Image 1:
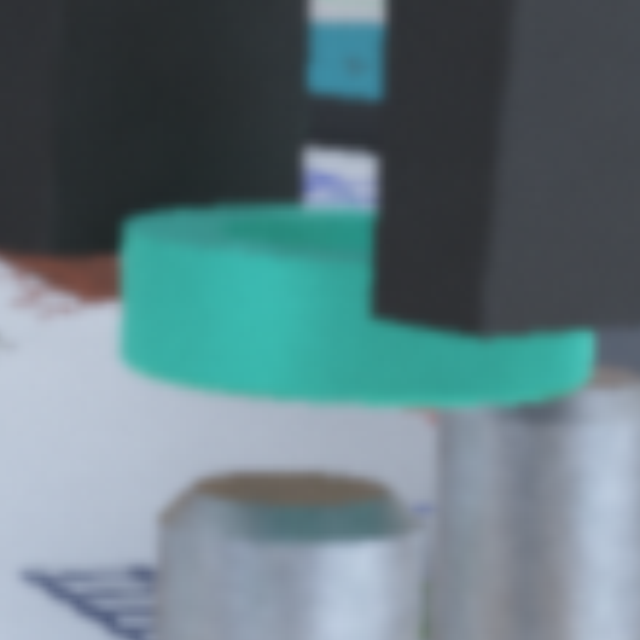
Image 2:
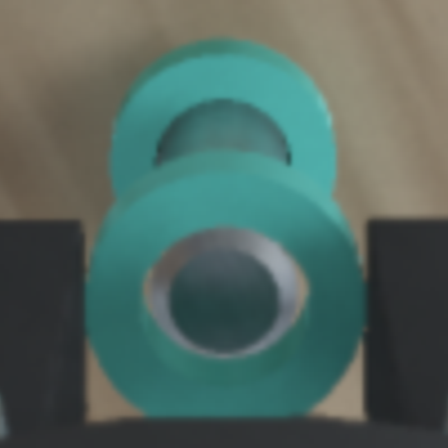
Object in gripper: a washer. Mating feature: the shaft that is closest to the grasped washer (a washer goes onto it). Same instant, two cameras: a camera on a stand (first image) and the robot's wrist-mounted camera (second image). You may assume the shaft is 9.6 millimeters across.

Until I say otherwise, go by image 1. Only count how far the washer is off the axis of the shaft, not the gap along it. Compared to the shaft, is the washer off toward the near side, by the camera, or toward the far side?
Toward the far side, 1.9 mm.
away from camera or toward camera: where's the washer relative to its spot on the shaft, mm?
away from camera, 1.9 mm
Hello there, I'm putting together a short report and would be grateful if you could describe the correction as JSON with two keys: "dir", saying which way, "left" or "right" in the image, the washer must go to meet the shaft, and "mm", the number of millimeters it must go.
{"dir": "left", "mm": 2.2}
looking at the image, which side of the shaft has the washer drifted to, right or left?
right
